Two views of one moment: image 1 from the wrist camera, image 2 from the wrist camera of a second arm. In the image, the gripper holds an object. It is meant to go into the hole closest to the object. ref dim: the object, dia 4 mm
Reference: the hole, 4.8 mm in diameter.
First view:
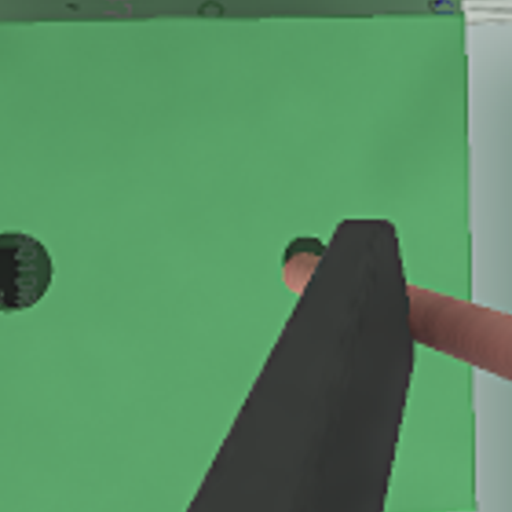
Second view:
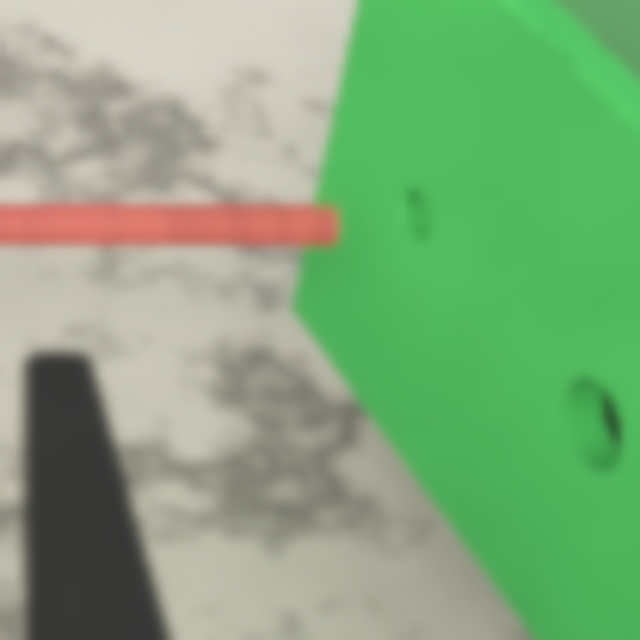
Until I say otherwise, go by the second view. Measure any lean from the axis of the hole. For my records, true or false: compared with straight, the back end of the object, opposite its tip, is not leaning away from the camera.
False

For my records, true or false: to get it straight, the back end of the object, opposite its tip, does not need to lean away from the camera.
True

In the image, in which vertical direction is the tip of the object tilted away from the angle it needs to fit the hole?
Down

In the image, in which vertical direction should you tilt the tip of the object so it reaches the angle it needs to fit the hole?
Up

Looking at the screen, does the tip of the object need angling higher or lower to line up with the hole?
Higher
